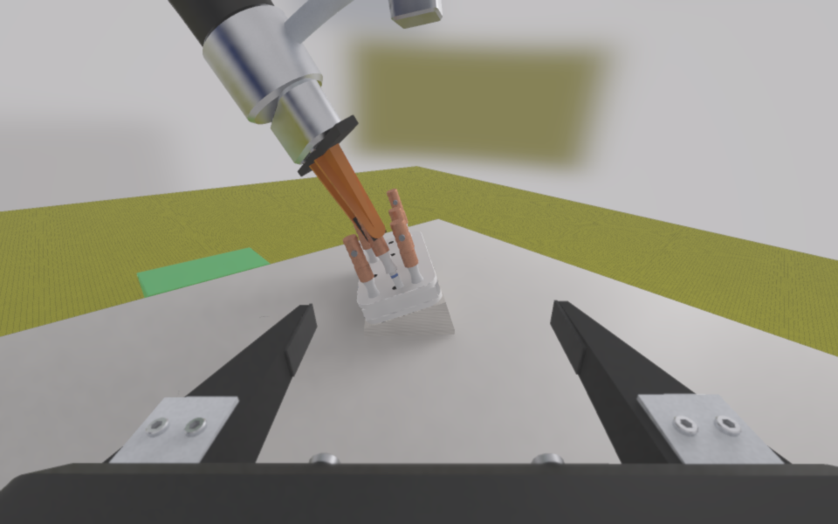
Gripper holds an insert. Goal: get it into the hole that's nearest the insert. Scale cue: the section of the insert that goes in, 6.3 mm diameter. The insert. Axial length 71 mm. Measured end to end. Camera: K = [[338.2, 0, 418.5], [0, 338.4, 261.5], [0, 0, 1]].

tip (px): [400, 287]
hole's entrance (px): [395, 287]
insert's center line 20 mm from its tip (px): [389, 266]
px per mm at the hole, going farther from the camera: 0.6
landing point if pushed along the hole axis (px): [401, 289]

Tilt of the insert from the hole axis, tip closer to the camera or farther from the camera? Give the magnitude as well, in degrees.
12° closer

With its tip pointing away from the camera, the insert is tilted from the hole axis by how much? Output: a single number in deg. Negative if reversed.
-12

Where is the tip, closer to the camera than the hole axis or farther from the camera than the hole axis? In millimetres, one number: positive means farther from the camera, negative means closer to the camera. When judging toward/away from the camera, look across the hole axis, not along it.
-7.6

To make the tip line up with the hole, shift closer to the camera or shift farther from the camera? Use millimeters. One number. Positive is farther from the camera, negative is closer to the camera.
7.6

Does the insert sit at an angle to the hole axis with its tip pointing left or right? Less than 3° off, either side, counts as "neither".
right

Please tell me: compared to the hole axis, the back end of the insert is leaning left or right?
left
